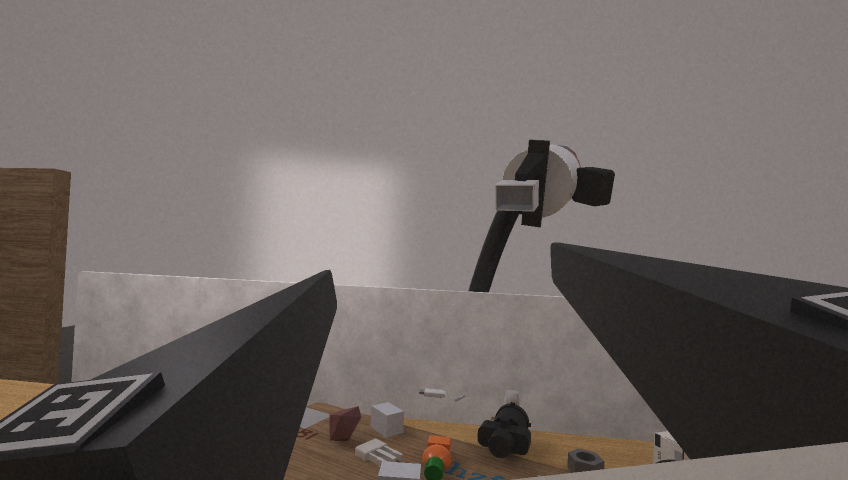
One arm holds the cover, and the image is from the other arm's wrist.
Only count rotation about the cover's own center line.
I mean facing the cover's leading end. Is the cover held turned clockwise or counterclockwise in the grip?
counterclockwise
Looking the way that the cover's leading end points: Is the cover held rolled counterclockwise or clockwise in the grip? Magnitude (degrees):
clockwise, 5 degrees
